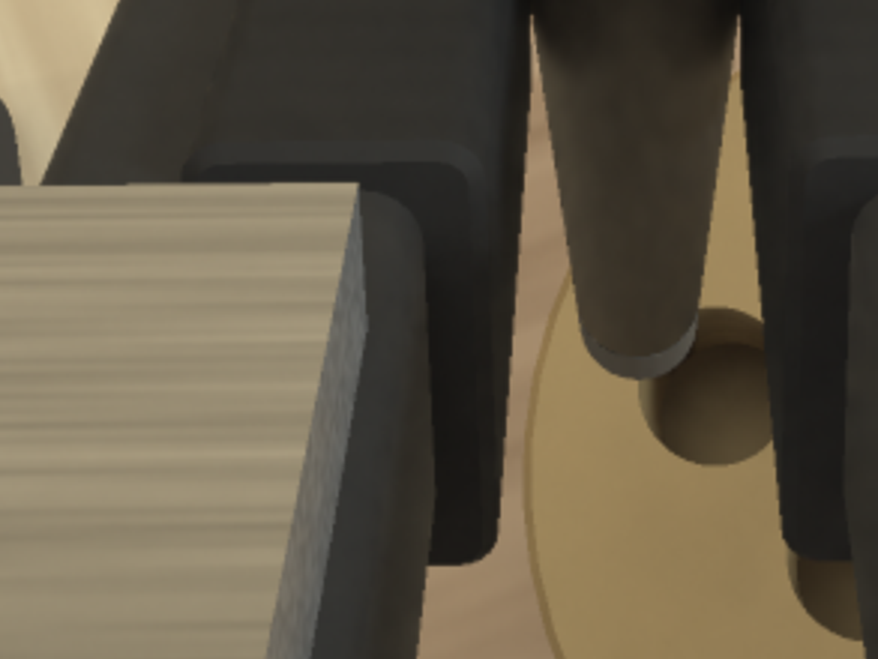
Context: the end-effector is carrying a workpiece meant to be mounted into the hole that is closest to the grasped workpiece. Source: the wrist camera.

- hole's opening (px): (715, 385)
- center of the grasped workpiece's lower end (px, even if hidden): (638, 321)
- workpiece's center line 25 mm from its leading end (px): (637, 267)
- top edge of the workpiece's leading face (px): (638, 275)
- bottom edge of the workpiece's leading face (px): (637, 369)
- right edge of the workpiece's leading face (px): (684, 321)
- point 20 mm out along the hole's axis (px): (697, 353)
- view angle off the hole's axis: 9 degrees
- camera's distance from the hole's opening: 23.2 cm
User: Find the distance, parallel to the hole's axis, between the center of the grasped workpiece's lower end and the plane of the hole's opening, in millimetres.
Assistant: Unclear when looking along the axis: probably 20 to 44 mm. A side view would help.
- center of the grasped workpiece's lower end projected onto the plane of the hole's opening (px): (674, 378)
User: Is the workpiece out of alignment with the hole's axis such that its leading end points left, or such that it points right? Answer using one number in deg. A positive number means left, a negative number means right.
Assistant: 6
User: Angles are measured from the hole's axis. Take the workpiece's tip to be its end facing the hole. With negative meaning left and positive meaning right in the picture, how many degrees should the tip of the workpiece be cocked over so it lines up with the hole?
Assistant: 6°
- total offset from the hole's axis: 4 mm
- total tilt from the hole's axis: 6 degrees
